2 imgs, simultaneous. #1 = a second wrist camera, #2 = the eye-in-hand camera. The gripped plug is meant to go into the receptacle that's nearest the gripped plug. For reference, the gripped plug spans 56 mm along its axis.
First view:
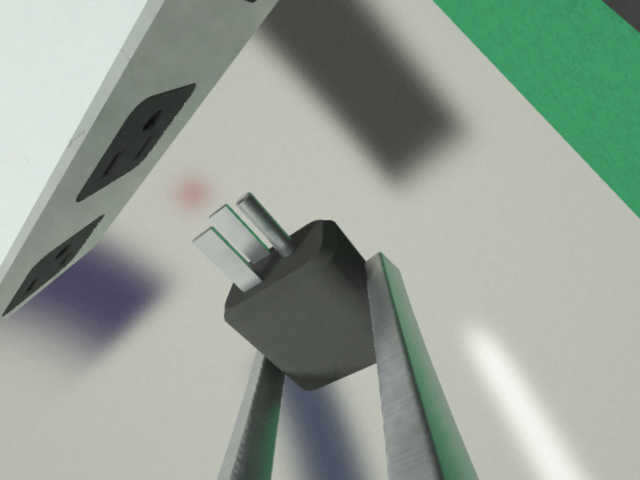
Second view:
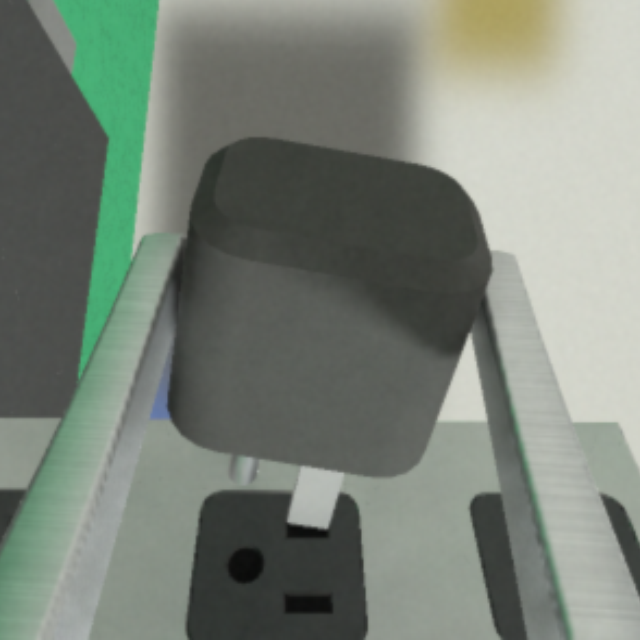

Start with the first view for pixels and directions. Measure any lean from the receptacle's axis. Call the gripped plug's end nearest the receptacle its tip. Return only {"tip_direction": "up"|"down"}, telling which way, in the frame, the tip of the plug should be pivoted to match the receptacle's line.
{"tip_direction": "down"}
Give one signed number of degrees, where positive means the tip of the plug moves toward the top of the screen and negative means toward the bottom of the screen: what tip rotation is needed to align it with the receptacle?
-6.7
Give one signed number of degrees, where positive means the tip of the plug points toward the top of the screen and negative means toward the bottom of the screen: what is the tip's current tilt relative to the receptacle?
6.7
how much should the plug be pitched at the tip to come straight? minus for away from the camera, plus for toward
-5.5°
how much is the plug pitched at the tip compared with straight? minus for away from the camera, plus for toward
+5.5°
